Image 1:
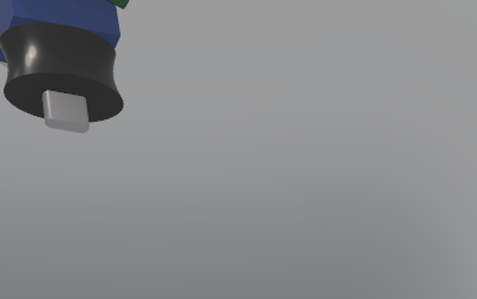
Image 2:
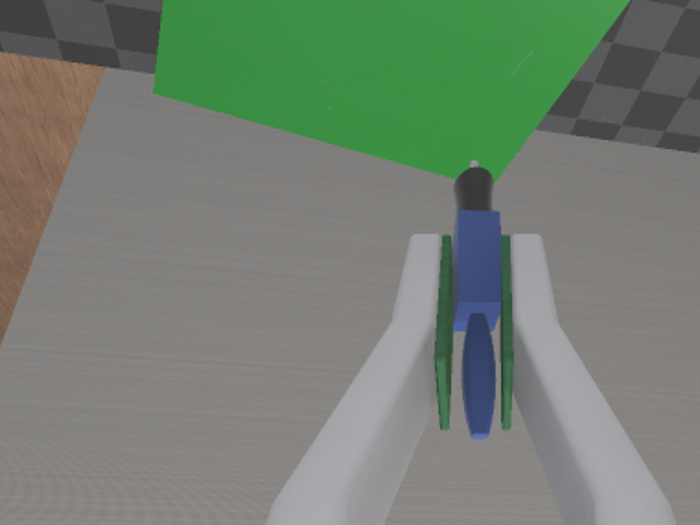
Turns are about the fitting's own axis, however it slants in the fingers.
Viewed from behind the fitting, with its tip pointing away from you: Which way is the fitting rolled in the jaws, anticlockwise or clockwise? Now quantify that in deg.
7° clockwise
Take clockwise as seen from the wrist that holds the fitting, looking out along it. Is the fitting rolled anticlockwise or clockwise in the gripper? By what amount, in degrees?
7° clockwise
